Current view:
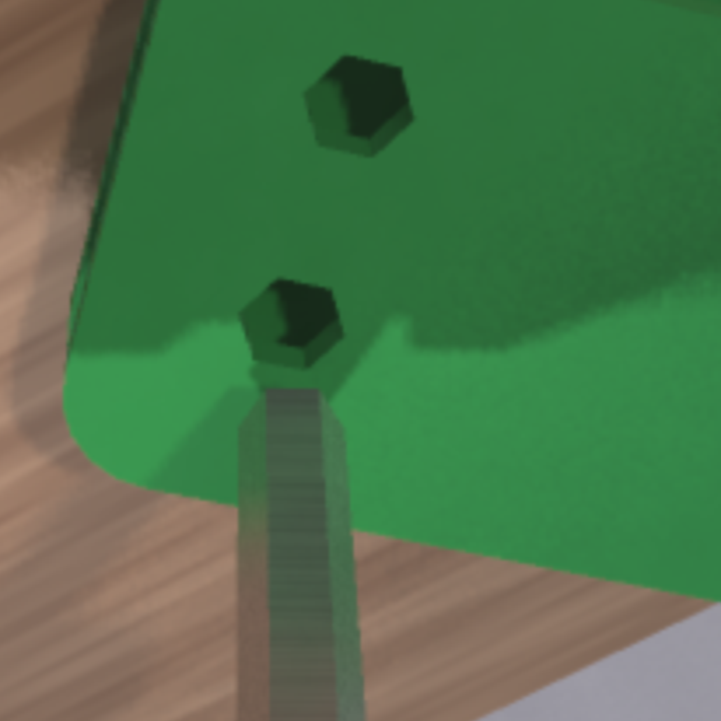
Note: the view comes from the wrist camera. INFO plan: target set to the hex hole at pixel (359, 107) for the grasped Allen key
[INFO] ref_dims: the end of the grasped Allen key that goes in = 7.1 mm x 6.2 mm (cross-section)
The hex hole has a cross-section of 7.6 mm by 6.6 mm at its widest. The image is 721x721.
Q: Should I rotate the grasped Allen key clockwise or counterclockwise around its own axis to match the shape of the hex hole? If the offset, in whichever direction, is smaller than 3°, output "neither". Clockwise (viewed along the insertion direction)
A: Clockwise

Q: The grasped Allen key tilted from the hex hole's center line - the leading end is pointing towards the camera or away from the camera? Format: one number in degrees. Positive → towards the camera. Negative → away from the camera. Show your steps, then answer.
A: If it were straight, the grasped Allen key would be seen about 31° from end-on
It's seen about 33° from end-on
Its tail end leans 33 - 31 = 2° away from the camera, so its leading end points towards the camera
=> 2

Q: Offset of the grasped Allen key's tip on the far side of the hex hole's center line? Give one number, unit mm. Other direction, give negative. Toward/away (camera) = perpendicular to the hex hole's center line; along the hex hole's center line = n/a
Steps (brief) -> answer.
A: Leading end at (291, 424), hex hole at (359, 107)
Gap along the axis ≈ 5.0 mm
Pushed straight in, it lands at (286, 387)
Its miss has a component of 264.2 px away from the camera
Scale that way ≈ 13.33 px/mm
Offset = 264.2 / 13.33 = 19.8 mm
=> 19.8

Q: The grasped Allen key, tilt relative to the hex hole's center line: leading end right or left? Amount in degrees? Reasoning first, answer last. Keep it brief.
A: Leading end at (291, 424)
20 mm back along its center line: (297, 610)
If it were straight, that would be at (312, 602)
The difference has a component of 16.0 px left
At about 17.09 px/mm, that's 16.0 / 17.09 = 0.9 mm
Its tail end leans asin(0.9 / 20) = 3° that way, so its leading end points right
=> 3° right

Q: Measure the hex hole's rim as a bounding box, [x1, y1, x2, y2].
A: [304, 55, 413, 156]

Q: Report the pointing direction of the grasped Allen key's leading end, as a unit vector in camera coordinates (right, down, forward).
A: [0.00, -0.48, 0.88]

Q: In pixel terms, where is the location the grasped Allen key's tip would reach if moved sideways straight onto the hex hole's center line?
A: (366, 137)
